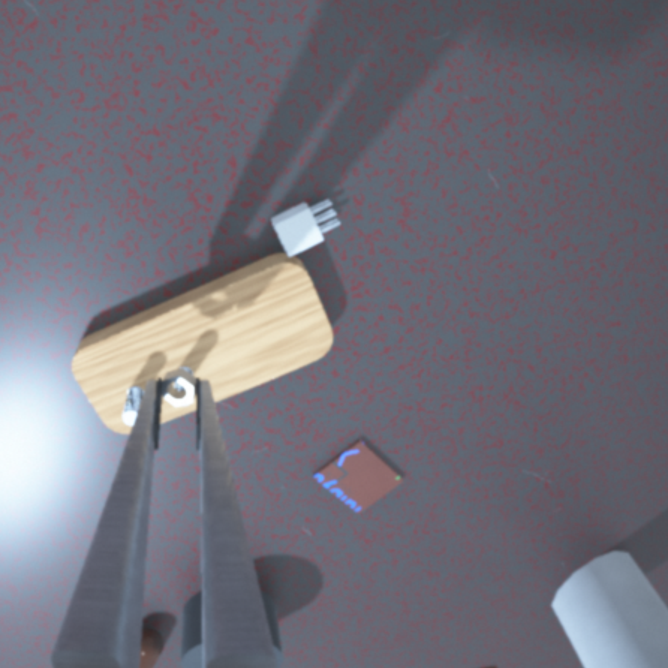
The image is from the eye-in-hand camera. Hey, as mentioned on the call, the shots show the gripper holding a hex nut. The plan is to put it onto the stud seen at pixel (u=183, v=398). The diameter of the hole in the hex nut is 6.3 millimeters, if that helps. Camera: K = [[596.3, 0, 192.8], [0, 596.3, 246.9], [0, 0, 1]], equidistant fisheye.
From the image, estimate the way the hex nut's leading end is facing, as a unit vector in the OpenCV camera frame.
[0.26, -0.34, 0.90]
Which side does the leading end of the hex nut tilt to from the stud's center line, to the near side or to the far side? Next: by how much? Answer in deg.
near side, 3.0°
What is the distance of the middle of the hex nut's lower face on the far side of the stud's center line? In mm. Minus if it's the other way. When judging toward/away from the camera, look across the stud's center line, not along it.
-8.1
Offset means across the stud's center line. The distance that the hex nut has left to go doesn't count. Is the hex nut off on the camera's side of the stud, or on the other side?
the camera's side
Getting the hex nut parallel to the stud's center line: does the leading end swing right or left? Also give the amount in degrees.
left, 15.0°
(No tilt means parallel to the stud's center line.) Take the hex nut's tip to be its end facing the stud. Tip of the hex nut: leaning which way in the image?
Right
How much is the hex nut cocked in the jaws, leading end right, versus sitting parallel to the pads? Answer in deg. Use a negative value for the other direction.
15.1
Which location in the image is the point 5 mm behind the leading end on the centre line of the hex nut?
(177, 391)
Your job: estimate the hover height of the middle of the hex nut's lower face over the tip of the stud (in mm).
3.7 mm
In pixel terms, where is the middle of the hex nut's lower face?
(181, 382)
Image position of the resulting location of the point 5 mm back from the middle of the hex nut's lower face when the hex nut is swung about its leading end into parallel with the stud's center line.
(181, 391)
